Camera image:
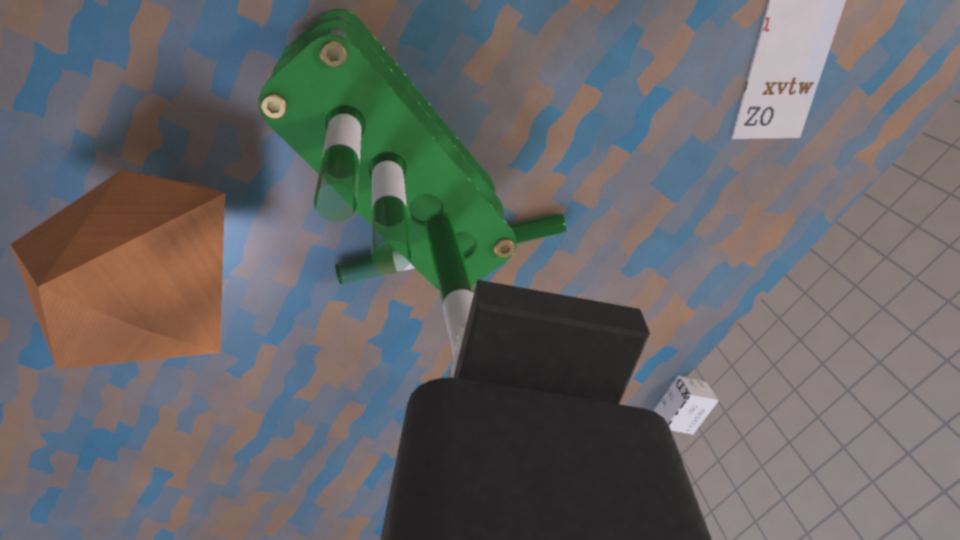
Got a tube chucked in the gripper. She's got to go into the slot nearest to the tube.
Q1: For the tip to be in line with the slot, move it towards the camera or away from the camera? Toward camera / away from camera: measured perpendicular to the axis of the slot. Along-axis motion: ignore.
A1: Towards
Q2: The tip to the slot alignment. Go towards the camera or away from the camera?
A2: Towards
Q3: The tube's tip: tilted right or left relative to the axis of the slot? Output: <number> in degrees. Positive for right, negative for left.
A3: -2
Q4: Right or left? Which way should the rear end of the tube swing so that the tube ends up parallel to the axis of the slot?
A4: Left
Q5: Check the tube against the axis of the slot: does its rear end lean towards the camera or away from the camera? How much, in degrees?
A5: Towards, 1°
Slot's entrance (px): (425, 209)
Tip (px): (438, 222)
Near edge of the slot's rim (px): (422, 195)
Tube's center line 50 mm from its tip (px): (462, 311)
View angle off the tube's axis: 27°
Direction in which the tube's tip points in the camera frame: [-0.18, -0.51, 0.84]
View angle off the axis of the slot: 27°
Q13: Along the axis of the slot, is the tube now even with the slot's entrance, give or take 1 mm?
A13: Yes
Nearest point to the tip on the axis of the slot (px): (425, 210)
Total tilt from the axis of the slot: 2°
